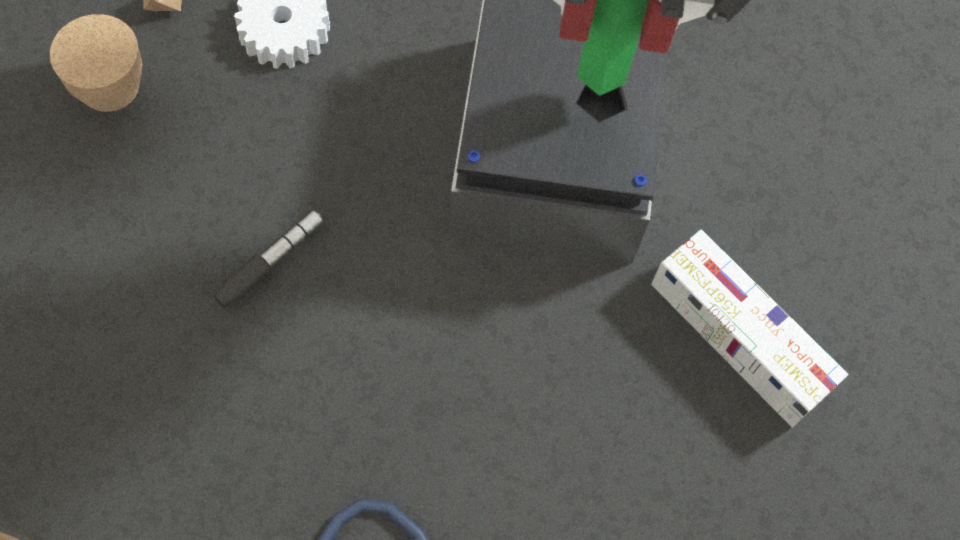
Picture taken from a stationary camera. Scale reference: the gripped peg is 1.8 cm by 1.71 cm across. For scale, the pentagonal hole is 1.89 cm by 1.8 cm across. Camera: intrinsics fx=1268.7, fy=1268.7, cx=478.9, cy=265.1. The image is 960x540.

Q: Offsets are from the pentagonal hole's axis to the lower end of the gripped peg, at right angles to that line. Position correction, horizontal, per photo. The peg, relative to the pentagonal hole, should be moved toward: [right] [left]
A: Right

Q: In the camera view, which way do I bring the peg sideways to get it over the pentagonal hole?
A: To the right
